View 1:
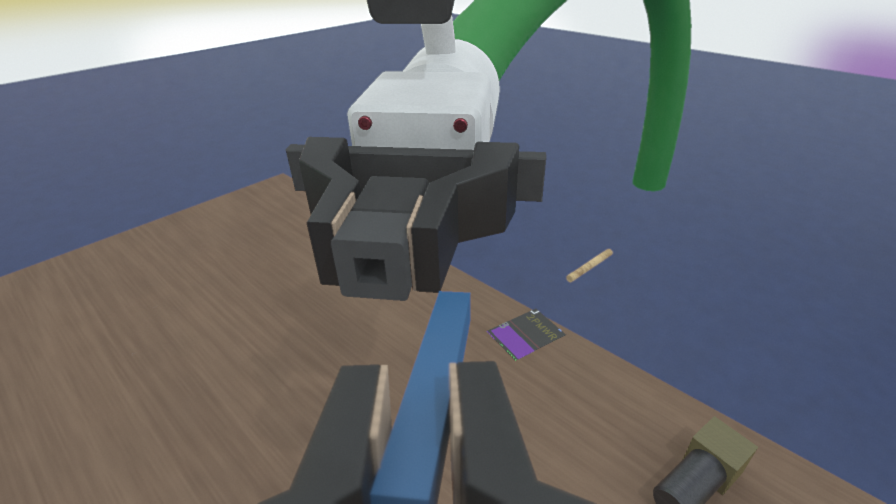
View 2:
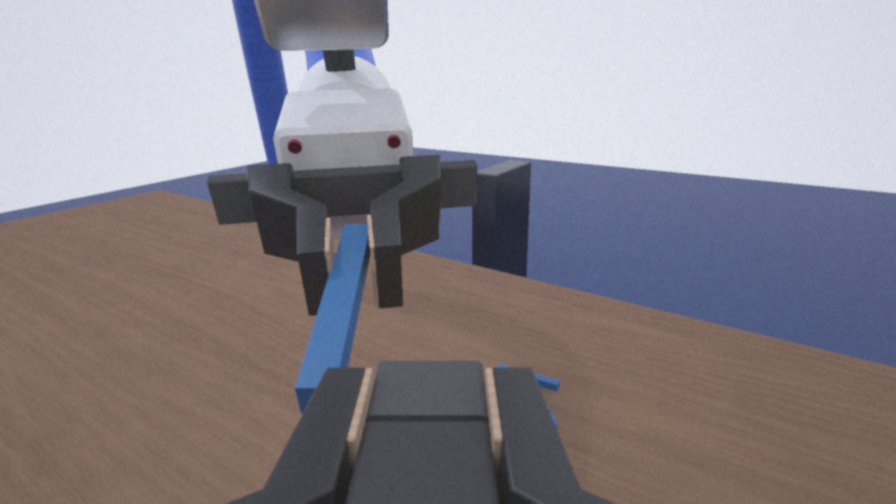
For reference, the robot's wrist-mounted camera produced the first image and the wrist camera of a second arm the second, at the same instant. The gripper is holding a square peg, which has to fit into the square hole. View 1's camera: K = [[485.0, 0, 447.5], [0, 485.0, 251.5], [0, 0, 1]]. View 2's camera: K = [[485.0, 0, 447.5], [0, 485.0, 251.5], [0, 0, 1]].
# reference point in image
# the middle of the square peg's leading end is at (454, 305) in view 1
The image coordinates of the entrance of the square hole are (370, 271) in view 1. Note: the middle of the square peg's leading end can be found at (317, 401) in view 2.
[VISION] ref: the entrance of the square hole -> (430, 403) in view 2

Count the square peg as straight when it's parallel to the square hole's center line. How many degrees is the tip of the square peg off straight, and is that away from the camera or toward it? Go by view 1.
13°, away from the camera
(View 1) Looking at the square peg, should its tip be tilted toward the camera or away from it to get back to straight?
toward
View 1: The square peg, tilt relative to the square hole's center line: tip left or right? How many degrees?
right, 3°
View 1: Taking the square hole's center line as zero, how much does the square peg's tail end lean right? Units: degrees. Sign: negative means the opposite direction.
-3
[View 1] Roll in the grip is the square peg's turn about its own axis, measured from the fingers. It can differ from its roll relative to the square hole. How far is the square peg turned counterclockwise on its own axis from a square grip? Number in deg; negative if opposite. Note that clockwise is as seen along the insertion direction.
0
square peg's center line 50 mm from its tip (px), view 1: (418, 449)
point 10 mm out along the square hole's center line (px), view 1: (359, 295)
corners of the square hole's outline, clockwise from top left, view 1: (353, 257), (384, 259), (387, 284), (357, 282)
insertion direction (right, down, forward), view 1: [0.14, -0.57, 0.81]
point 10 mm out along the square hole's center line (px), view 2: (432, 372)
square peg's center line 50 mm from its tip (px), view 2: (352, 259)
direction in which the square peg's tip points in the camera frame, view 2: [0.02, 0.57, -0.82]
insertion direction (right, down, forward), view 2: [0.00, 0.36, -0.93]
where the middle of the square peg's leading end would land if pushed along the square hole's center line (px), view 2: (309, 422)
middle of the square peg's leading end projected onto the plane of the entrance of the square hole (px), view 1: (458, 290)
